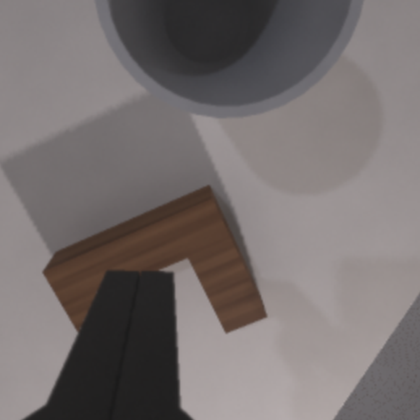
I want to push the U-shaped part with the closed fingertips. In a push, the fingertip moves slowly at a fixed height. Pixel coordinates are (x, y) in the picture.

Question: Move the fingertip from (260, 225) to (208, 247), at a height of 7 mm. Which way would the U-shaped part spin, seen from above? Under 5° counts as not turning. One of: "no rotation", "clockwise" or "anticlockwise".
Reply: no rotation

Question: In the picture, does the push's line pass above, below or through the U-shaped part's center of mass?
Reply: Through it

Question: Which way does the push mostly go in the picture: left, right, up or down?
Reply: left
